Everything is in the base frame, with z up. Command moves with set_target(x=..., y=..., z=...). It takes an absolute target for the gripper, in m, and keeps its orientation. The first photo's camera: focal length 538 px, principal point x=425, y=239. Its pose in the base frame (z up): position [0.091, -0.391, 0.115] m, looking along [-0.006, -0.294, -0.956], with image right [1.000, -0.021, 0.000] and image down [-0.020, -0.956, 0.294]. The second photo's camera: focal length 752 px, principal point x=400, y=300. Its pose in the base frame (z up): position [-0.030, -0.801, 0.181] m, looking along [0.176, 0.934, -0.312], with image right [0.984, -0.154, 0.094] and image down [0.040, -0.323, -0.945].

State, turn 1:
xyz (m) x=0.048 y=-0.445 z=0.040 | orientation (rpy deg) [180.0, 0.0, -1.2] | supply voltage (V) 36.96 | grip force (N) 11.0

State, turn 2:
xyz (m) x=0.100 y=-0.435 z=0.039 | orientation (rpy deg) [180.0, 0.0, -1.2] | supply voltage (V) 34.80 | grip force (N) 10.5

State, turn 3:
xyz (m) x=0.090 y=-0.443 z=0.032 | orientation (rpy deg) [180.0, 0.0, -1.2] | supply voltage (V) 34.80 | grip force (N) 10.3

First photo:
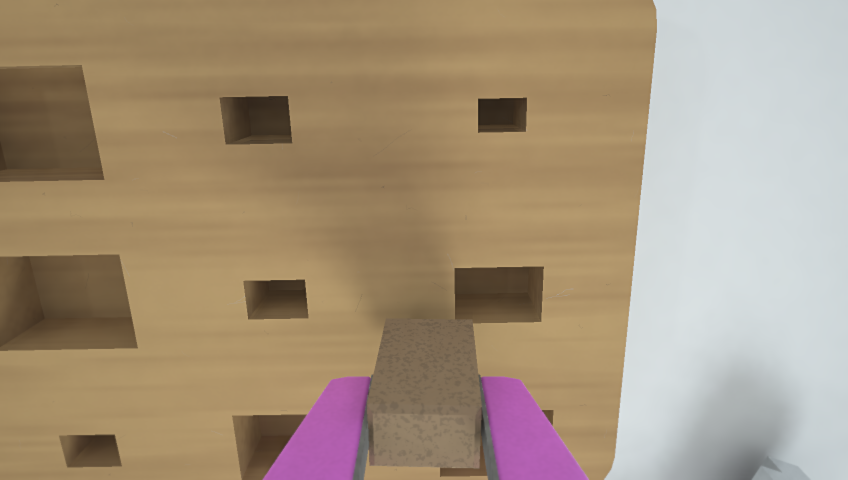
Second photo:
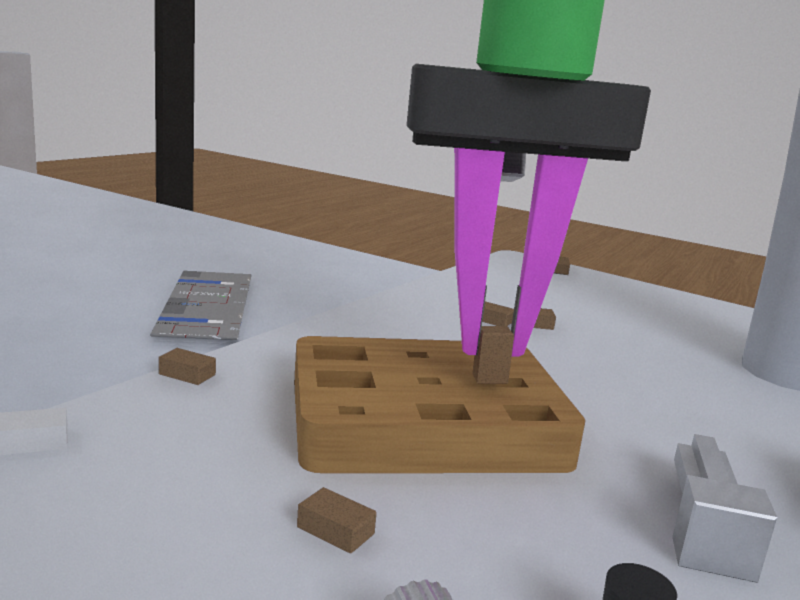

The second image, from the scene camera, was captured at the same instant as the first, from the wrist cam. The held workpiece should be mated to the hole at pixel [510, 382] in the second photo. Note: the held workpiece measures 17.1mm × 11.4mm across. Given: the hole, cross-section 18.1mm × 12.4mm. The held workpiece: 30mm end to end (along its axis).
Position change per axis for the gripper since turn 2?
x=-0.010 y=-0.008 z=-0.007
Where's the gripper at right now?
x=0.090 y=-0.443 z=0.032
